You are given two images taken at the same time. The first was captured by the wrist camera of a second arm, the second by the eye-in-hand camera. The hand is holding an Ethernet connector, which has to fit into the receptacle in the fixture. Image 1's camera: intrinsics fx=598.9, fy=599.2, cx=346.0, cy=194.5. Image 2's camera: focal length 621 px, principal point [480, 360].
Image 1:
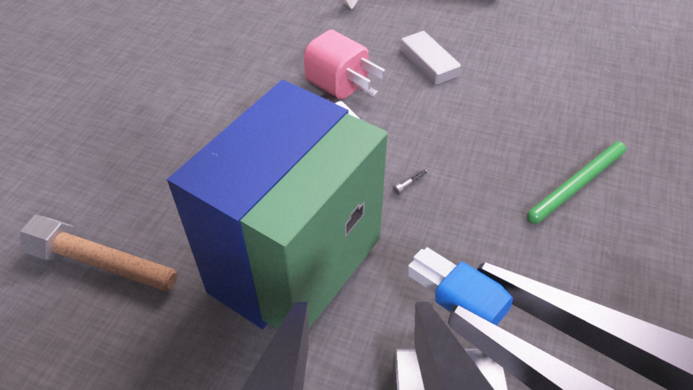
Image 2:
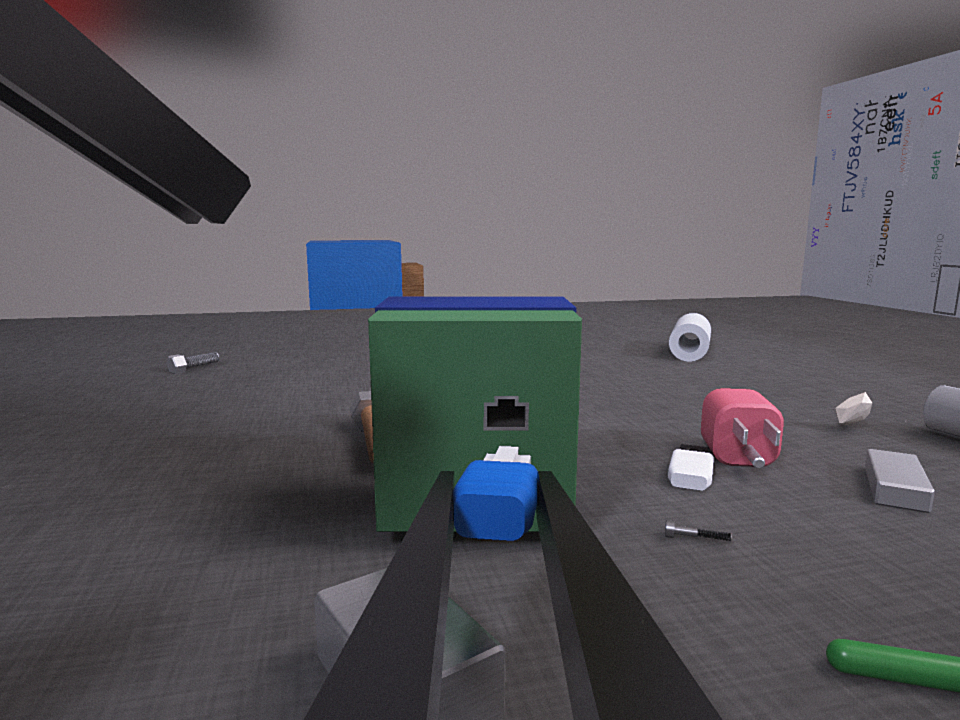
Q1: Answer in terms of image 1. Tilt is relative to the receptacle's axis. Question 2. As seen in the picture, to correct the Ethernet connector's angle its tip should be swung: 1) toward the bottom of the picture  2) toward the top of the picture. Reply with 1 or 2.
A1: 1
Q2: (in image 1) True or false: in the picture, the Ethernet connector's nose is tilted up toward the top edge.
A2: True
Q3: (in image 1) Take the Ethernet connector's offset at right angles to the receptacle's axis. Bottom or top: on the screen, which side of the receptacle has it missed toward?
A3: bottom
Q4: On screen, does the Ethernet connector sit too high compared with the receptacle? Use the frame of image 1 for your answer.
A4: No
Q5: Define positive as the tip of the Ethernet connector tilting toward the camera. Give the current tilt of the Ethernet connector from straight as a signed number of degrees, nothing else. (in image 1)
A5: -10
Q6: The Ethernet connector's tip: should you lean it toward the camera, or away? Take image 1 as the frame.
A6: toward
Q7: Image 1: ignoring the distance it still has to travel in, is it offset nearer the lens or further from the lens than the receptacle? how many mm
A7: further from the lens, 3.6 mm
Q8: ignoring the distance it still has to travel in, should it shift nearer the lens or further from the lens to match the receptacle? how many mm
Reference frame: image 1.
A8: nearer the lens, 3.6 mm
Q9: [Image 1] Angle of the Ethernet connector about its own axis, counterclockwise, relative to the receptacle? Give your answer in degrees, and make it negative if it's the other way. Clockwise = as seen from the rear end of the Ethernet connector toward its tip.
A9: 0
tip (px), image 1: [417, 261]
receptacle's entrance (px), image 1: [354, 219]
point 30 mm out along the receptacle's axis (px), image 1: [419, 253]
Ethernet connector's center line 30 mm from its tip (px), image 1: [482, 303]
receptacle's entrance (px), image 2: [506, 416]
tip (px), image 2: [508, 466]
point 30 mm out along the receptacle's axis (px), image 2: [510, 450]
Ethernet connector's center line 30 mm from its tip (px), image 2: [494, 504]
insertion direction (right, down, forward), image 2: [0.00, -0.21, 0.98]
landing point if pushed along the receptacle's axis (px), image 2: [504, 430]
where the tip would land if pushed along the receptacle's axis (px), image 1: [353, 227]
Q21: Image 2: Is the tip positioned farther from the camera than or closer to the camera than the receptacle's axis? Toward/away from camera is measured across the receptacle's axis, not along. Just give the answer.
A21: farther
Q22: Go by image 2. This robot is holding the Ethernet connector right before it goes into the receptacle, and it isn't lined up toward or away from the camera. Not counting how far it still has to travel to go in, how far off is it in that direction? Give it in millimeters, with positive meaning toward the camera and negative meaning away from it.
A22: -4.5 mm
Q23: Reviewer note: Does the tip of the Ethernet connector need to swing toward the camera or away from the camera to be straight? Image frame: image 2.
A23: The tip needs to swing 7° toward the camera.
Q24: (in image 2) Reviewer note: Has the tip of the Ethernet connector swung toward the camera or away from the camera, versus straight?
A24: The tip has swung 7° away from the camera.
